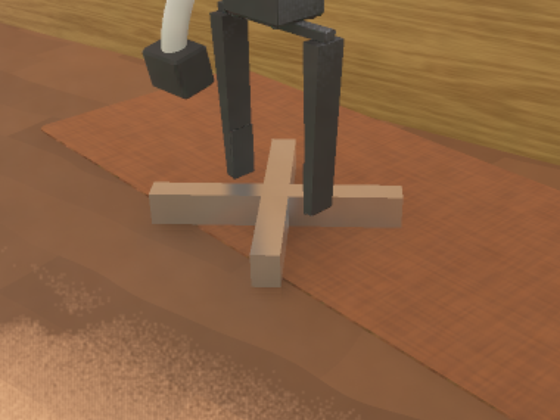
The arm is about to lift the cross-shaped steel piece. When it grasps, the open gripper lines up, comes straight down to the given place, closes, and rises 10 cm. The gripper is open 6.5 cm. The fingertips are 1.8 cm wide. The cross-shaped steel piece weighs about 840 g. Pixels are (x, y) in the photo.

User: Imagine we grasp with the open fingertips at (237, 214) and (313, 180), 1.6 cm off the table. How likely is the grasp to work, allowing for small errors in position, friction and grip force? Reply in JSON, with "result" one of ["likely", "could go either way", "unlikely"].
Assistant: {"result": "likely"}
